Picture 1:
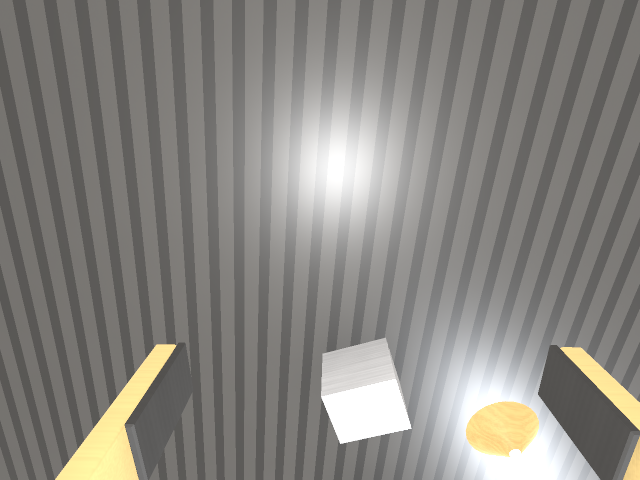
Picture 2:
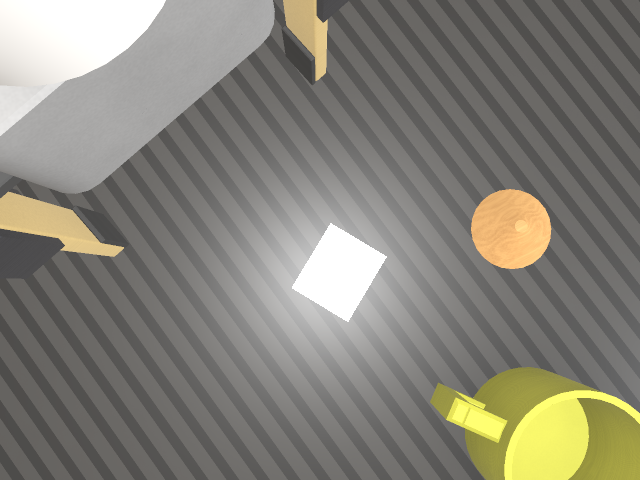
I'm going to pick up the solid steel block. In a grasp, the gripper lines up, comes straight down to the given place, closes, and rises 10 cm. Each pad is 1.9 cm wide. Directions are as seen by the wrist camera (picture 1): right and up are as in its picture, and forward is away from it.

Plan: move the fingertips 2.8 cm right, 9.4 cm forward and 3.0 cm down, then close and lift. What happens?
It slips out as the fingers close.

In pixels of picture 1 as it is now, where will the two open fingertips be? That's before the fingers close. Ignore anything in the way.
[297, 361] and [488, 362]
